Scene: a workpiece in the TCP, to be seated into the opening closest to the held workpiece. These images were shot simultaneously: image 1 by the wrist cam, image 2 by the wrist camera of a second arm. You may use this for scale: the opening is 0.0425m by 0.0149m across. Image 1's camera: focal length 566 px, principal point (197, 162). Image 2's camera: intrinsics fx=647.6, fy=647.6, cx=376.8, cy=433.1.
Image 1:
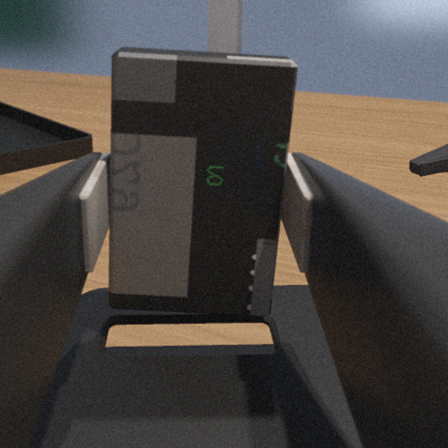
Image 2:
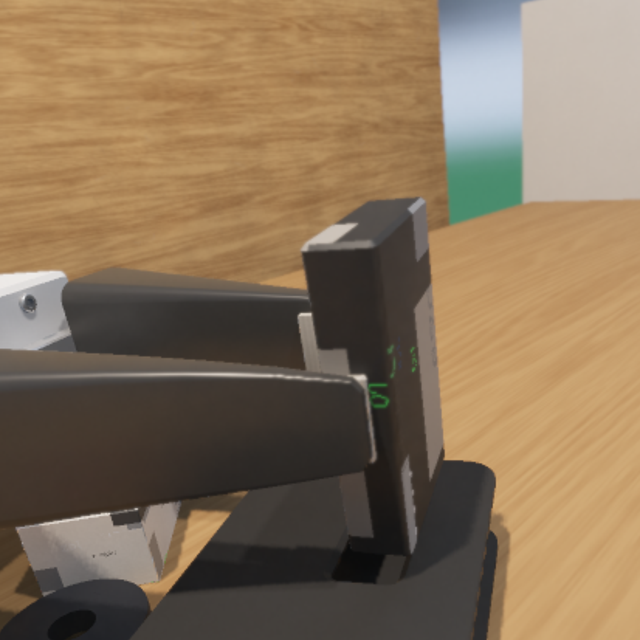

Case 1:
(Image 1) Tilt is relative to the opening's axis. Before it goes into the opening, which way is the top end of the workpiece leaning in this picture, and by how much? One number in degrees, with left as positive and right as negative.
-3°
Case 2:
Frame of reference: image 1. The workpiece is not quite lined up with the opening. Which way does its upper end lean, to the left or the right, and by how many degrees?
To the right, 3°
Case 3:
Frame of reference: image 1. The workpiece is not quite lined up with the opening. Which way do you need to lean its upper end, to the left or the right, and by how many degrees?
To the left, 3°
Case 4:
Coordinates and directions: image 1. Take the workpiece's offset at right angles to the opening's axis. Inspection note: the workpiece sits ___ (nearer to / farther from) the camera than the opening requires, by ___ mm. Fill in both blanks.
Farther from, 5 mm
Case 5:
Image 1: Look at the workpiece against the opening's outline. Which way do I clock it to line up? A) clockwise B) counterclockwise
B
